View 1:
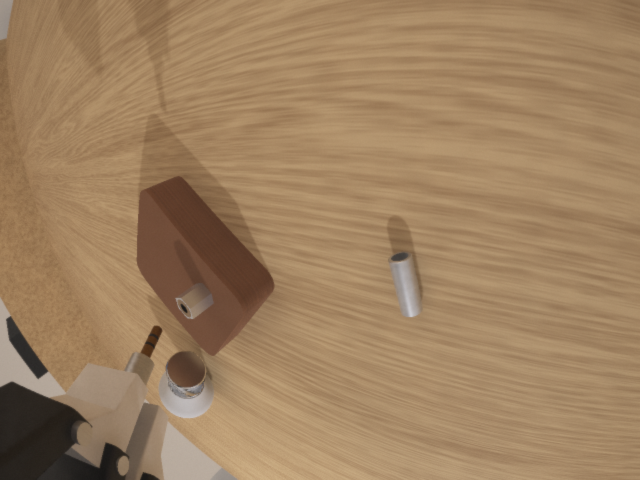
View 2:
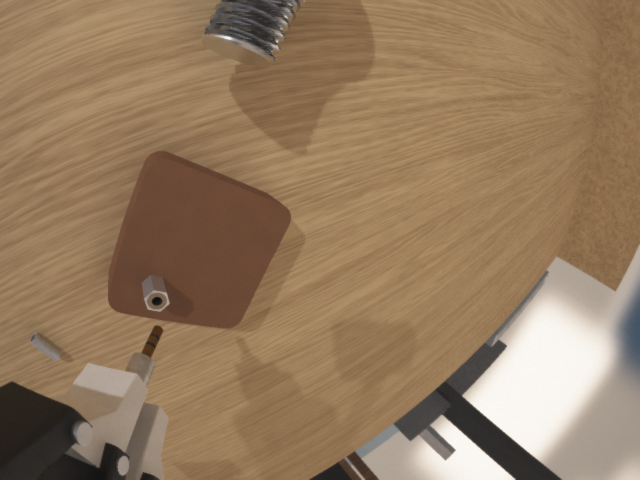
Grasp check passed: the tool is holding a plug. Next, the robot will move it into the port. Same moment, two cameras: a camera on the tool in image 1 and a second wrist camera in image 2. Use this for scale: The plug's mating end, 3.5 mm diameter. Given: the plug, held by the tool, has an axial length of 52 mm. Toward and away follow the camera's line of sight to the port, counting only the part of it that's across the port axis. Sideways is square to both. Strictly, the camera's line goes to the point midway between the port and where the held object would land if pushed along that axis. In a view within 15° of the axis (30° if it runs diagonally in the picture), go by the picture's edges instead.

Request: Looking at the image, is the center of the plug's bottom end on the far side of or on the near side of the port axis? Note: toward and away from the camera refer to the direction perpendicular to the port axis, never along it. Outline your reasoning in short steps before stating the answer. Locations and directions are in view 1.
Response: View 1: tip at (158, 328), port at (184, 308)
View 2: tip at (159, 328), port at (157, 301)
Let g be the gap along the axis, d the offset away from view 1's camera, and s the offset downward in view 1
s ≈ 0.2 mm
In view 1 it looks 11.2 mm out along the axis: 0.94 g + 0.33 d = 11.2
In view 2 it looks 8.8 mm out along the axis: 0.6 g - 0.61 d - 0.52 s = 8.8
Solving: g = 12.7 mm, d = -2.1 mm
So: near side

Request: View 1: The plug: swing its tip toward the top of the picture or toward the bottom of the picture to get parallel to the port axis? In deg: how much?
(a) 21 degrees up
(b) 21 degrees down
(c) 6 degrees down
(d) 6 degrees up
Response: b

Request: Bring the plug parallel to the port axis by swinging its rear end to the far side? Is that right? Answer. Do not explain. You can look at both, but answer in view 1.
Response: yes
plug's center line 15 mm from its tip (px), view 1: (141, 363)
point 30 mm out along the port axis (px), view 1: (117, 357)
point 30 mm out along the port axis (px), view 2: (172, 362)
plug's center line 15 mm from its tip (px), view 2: (142, 363)
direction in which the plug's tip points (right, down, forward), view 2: [-0.01, -0.51, 0.86]
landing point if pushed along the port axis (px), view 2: (153, 305)
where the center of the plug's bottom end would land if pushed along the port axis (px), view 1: (185, 307)

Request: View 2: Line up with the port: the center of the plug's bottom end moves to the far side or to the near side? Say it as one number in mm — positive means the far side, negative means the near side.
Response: -1.5
